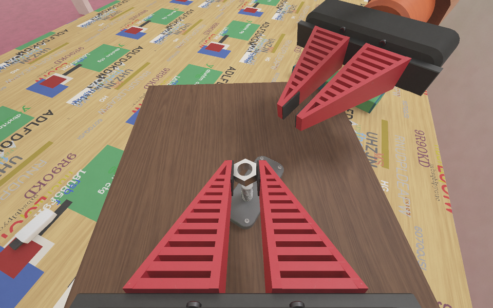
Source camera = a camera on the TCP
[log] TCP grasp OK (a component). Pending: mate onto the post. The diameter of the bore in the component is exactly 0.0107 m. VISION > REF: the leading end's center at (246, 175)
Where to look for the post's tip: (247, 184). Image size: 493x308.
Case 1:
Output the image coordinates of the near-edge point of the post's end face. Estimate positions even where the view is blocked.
(247, 189)
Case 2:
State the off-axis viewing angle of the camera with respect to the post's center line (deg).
27 deg
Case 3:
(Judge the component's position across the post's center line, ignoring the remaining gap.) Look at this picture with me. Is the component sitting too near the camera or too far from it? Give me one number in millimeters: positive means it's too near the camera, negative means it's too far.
+2 mm
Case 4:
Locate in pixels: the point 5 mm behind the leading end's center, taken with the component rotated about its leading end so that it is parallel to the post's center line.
(246, 172)
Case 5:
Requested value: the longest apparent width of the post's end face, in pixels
12 px
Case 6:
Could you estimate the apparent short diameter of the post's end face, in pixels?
11 px
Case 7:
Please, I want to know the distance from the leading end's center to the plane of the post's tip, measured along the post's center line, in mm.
19 mm
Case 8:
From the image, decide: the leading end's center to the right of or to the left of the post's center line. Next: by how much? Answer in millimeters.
Left, 1 mm
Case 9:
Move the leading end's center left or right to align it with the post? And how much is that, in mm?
Right, 1 mm
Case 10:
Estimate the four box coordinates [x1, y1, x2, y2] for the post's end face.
[241, 179, 253, 189]
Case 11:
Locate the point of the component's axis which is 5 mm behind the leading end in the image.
(245, 171)
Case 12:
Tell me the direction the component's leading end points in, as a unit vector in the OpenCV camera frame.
[0.11, 0.61, 0.79]
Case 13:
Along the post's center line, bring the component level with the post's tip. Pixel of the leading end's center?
(246, 186)
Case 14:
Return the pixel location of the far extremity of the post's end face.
(247, 179)
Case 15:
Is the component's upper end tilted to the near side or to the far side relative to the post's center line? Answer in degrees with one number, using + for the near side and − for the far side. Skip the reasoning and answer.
-2
